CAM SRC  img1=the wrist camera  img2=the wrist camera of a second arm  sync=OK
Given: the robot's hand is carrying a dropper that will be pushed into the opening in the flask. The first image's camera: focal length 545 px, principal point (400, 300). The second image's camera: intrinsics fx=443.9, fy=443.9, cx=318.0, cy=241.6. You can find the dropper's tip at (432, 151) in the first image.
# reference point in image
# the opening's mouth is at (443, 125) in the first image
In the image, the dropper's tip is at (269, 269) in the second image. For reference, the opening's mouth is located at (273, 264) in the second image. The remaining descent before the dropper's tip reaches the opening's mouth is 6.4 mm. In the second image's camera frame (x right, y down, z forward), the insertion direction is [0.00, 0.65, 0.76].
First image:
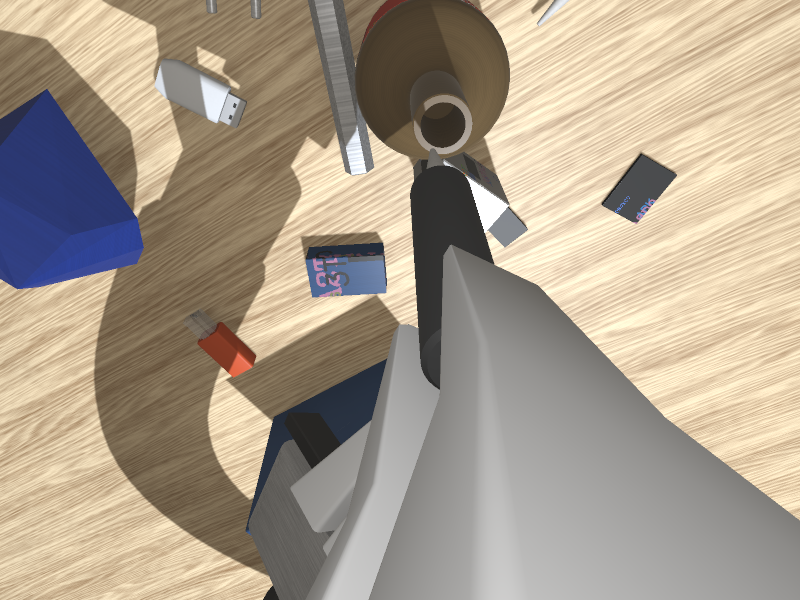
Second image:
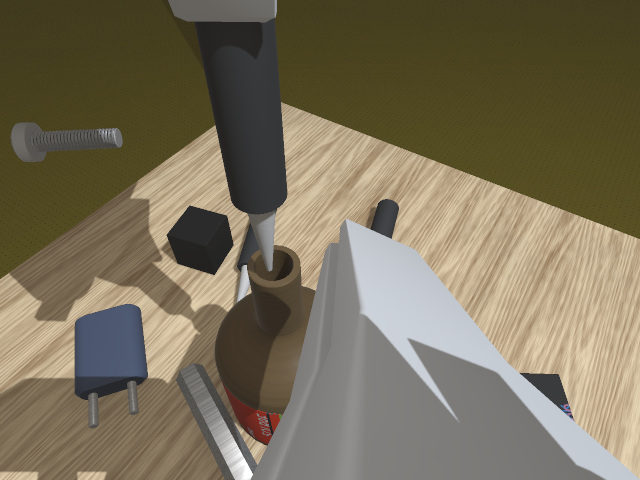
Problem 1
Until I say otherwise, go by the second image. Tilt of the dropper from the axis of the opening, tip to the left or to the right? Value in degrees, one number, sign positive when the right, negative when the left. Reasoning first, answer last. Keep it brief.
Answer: Tip at (269, 269)
50 mm back along its center line: (252, 143)
If it were straight, that would be at (252, 143)
The difference has a component of 0.0 px to the right
At about 4.16 px/mm, that's 0.0 / 4.16 = 0.0 mm
Its rear end leans asin(0.0 / 50) = 0° that way
=> 0
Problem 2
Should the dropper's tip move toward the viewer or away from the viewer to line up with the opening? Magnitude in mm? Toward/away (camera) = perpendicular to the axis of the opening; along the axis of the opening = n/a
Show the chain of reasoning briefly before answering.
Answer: The second image: tip at (269, 269), opening at (273, 264)
The first image: tip at (432, 151), opening at (443, 125)
Let g be the gap along the axis, d the offset away from the second image's camera, and s the offset to the right in the second image
s ≈ -1.6 mm
In the second image it looks -1.2 mm out along the axis: 0.62 g + 0.79 d + 0.01 s = -1.2
In the first image it looks 6.3 mm out along the axis: 0.29 g - 0.81 d + 0.52 s = 6.3
Solving: g = 6.4 mm, d = -6.5 mm
=> Away, 6.5 mm
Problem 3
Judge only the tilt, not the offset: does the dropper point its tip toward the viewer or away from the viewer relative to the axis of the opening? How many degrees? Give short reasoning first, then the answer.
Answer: If it were straight, the dropper would be seen about 38° from end-on
It's seen about 38° from end-on
Its rear end leans 38 - 38 = 0°
=> 0°
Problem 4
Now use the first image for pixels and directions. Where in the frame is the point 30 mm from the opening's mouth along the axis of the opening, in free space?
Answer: (451, 158)
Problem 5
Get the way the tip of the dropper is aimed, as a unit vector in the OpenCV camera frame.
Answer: [-0.01, -0.56, 0.83]
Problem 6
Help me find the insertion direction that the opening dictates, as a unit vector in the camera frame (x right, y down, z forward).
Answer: [-0.01, -0.56, 0.83]
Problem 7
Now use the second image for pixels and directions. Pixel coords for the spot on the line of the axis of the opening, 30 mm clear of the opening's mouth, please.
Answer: (266, 202)
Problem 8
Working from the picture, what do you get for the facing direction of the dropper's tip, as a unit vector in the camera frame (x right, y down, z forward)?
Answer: [0.00, 0.65, 0.76]
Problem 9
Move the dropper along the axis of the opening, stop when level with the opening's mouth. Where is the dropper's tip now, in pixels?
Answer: (271, 280)
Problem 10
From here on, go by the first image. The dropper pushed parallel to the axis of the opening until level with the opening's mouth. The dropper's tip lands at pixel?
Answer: (431, 144)
